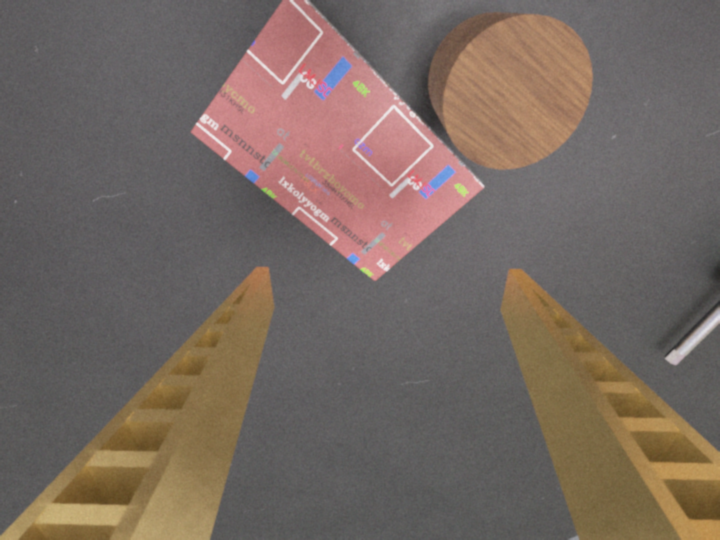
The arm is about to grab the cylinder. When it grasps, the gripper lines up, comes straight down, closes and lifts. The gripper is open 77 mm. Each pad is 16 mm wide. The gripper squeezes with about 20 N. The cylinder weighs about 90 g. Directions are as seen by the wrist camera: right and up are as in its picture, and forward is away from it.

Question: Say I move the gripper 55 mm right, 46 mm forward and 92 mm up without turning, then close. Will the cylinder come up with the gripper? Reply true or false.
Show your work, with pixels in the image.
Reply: Open fingertips: (417, 76) and (594, 75)
Their height above the table: 34 mm
Way in: clear.
The fingers overlap it by 22 mm from their tips.
Width at the pads: 57 mm
Once gripped, the pads press on it head-on.
Weight: about 90 g
Center of mass: (498, 87), 6 mm horizontally from the middle of where it's gripped
The pads can hold that.
Answer: true

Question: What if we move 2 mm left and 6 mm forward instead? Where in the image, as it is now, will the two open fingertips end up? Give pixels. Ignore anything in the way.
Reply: (270, 287) and (493, 289)

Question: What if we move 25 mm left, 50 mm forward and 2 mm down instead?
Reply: (239, 287) and (410, 289)
